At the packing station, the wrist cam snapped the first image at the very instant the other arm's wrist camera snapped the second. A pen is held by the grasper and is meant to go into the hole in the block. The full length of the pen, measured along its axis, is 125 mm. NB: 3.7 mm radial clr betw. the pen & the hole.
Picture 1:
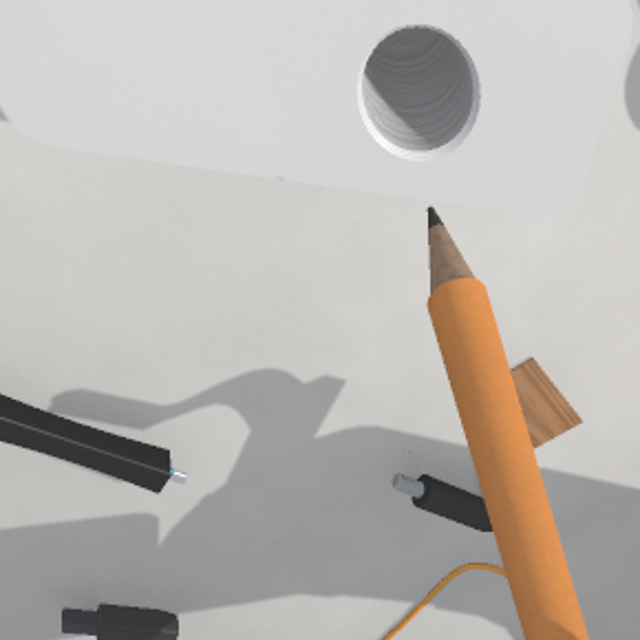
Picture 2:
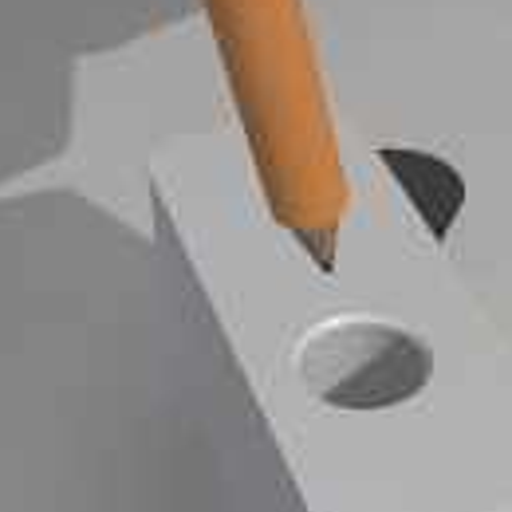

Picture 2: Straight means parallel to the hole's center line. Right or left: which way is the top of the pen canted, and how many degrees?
Left, 9 degrees
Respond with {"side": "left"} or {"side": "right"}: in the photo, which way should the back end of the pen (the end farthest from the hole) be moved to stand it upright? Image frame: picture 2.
{"side": "right"}
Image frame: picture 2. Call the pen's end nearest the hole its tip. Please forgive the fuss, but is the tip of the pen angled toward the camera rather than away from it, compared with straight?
No
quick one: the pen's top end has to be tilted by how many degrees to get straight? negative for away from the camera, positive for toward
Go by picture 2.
-14°
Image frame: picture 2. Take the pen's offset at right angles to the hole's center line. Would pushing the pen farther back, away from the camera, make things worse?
No
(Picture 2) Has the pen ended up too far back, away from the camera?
No
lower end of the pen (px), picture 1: [430, 208]
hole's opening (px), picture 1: [419, 97]
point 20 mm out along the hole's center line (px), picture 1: [441, 197]
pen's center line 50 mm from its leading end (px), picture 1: [524, 529]
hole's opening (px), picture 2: [363, 359]
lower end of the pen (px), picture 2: [328, 270]
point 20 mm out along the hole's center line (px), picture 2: [364, 239]
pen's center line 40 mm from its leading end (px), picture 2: [263, 39]
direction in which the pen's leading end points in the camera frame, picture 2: [0.19, 0.54, 0.82]
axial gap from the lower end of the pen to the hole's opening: 16 mm
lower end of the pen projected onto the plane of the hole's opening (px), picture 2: [329, 366]
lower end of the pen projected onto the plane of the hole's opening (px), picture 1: [413, 129]
